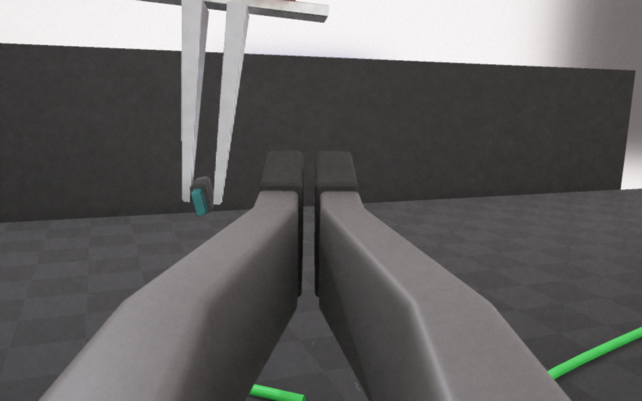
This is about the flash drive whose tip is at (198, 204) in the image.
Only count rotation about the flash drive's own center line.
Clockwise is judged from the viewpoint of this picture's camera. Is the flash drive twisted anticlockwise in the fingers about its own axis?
Yes
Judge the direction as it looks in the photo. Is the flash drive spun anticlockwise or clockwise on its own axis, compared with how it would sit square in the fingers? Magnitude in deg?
Anticlockwise, 18.8 deg
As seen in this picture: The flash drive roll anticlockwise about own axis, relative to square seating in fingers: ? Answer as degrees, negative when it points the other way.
18.8
